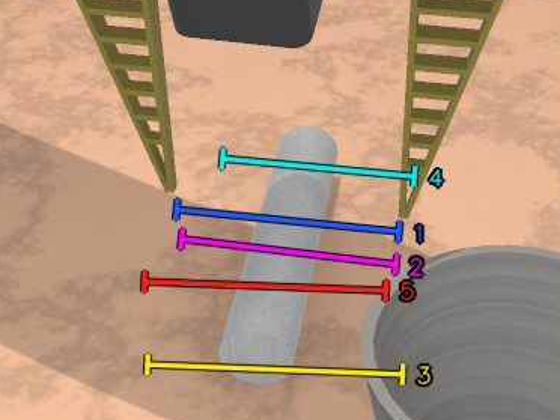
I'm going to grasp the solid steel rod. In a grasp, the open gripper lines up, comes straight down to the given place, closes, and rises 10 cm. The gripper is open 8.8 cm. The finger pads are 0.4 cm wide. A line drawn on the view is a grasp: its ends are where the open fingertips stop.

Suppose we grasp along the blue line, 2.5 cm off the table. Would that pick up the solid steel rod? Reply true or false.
false
